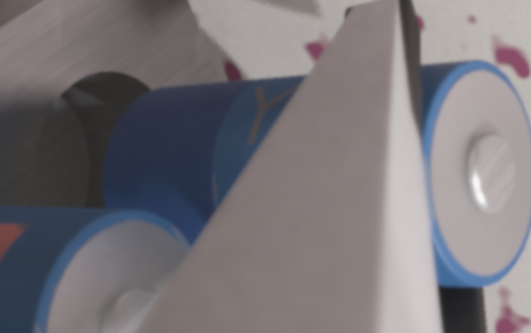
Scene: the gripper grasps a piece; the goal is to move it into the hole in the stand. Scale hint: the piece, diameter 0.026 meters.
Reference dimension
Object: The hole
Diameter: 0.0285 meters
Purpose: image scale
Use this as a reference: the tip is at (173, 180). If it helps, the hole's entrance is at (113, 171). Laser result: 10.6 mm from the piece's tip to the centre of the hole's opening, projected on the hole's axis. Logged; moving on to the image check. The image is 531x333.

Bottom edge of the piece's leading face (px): (173, 275)
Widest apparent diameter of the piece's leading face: 188 px
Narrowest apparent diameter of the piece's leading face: 136 px
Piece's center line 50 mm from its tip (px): (486, 172)
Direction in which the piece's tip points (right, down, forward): [-0.83, 0.05, 0.55]
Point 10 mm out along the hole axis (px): (165, 171)

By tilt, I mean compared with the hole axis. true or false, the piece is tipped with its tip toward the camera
false

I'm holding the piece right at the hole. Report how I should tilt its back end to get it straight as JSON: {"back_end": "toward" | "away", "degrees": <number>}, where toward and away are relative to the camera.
{"back_end": "away", "degrees": 3}

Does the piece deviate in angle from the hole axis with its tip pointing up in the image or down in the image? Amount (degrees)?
Down, 1 deg

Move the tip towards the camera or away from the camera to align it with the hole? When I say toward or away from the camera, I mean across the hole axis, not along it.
Towards
